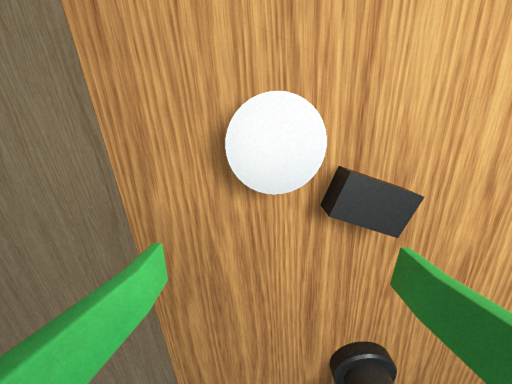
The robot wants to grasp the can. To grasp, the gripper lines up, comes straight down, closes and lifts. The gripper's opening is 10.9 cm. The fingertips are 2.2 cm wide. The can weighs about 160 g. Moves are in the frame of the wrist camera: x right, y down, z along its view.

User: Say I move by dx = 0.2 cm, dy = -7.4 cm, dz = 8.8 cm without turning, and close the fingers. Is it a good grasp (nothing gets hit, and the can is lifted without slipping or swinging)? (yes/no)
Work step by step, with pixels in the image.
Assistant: Open fingertips: (211, 148) and (329, 150)
Their height above the table: 2.0 cm
Way in: clear.
The fingers overlap it by 1.5 cm from their tips.
Width at the pads: 8.4 cm
Once gripped, the pads press on it head-on.
Weight: about 160 g
Center of mass: (274, 144), 0.4 cm horizontally from the middle of where it's gripped
The pads can hold that.
Answer: yes

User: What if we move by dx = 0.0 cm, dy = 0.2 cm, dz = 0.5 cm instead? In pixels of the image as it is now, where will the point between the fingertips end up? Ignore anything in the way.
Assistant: (277, 265)

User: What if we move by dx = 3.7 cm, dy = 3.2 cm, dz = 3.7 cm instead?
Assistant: (327, 292)

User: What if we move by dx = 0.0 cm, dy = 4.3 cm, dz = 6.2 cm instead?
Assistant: (269, 290)

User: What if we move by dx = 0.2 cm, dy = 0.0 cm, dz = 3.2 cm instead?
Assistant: (276, 246)
